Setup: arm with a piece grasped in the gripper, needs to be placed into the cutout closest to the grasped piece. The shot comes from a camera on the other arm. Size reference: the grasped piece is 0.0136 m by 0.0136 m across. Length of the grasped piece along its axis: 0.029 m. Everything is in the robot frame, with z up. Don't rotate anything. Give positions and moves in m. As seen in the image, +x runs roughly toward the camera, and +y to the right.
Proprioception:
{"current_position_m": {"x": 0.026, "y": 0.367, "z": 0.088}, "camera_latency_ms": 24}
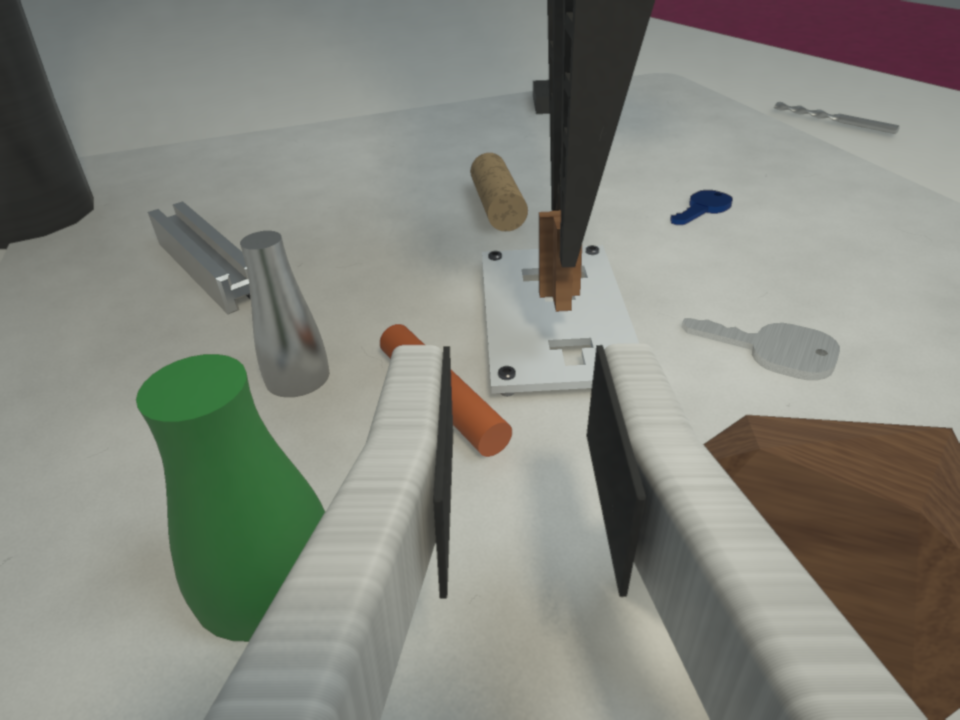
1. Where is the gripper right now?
{"x": 0.026, "y": 0.367, "z": 0.088}
